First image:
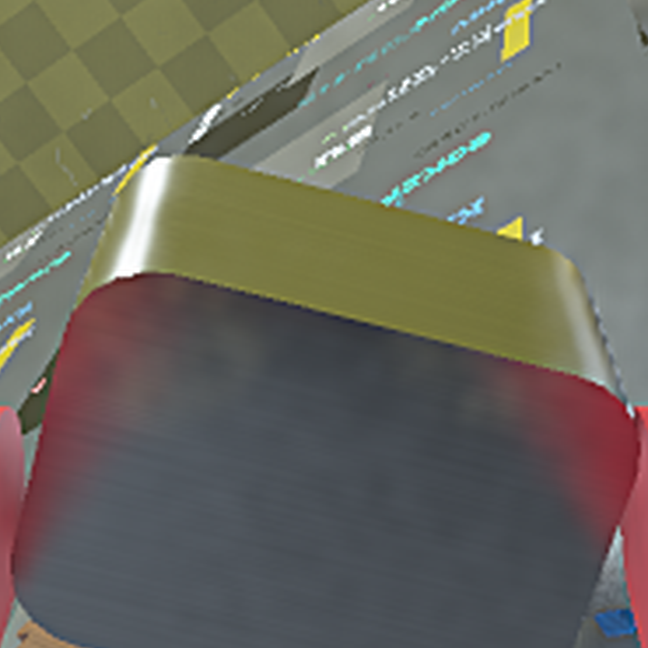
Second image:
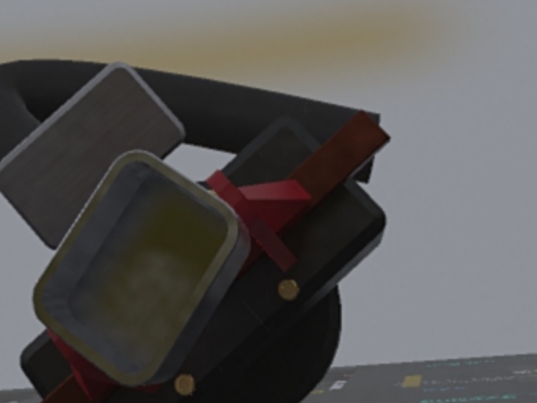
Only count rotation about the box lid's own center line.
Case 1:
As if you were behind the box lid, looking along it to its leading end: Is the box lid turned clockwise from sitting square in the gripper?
yes

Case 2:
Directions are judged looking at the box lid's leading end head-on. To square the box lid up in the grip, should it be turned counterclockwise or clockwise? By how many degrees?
clockwise, 15.3°
